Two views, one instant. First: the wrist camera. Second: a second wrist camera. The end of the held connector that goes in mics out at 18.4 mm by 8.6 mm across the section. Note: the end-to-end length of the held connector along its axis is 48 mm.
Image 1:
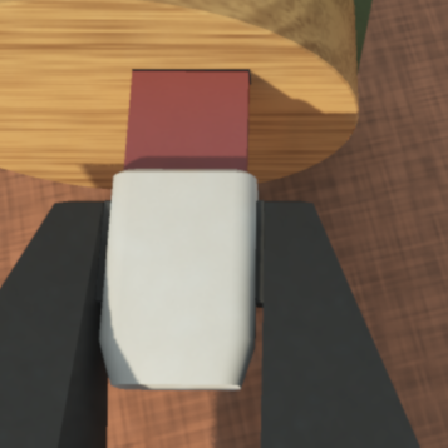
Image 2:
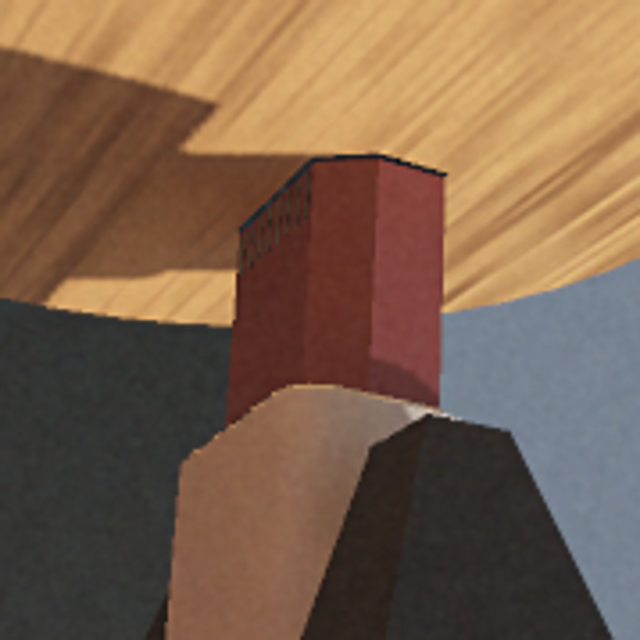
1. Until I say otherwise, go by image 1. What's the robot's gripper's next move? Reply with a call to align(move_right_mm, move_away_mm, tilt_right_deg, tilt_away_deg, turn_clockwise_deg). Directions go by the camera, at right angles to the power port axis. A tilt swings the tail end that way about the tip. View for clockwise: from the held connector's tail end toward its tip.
align(0.1, 0.0, 0, 0, 0)
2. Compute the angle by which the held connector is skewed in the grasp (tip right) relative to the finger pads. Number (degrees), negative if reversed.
0.2
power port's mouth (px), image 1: (193, 81)
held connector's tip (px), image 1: (193, 82)
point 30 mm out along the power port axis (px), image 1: (184, 261)
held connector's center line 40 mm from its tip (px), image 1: (180, 330)
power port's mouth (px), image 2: (330, 210)
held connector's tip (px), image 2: (331, 212)
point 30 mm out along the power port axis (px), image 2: (309, 621)
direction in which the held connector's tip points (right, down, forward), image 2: [0.00, -0.93, 0.38]
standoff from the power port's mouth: 0.2 mm
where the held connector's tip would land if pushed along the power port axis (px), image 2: (331, 210)
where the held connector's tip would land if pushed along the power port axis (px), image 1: (193, 81)
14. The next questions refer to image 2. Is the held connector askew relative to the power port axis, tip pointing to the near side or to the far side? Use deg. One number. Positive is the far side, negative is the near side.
0.2
